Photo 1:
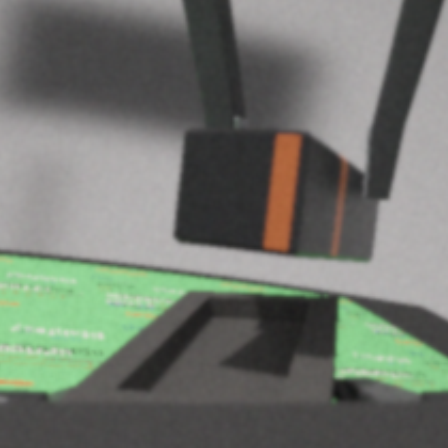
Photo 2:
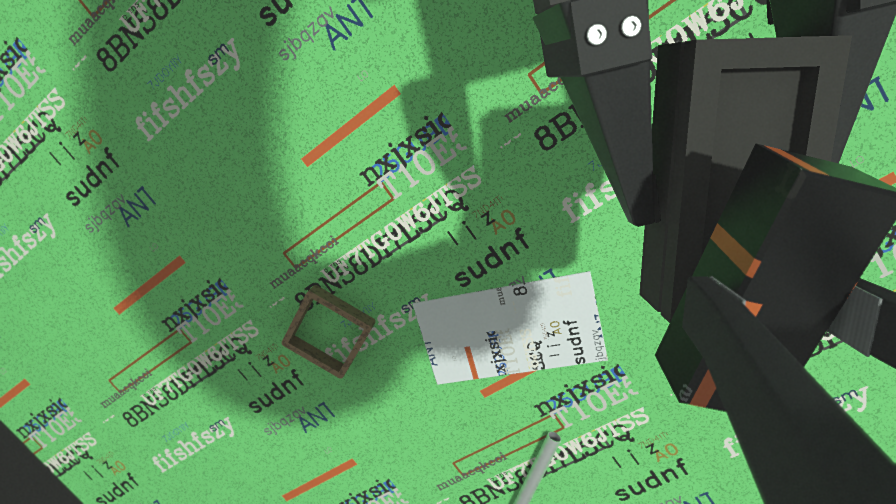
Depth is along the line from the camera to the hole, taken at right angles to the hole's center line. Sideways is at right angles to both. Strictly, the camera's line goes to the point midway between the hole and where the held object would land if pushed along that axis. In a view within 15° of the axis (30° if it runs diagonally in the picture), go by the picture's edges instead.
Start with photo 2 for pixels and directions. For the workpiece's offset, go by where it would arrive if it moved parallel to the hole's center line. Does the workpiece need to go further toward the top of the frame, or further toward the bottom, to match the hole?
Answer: Further toward the top
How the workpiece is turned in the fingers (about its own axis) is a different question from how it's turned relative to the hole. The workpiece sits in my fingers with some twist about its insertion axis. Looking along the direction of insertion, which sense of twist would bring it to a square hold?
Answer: Counterclockwise
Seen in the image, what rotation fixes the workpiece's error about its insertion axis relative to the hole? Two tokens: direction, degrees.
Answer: anticlockwise 14
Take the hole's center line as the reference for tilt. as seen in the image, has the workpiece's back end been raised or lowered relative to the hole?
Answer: it's been lowered.
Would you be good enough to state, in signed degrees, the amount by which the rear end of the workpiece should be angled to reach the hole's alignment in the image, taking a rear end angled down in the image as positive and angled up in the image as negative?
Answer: -10°
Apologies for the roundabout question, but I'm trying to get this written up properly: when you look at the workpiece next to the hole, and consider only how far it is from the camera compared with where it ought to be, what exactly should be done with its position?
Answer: Move it farther from the camera
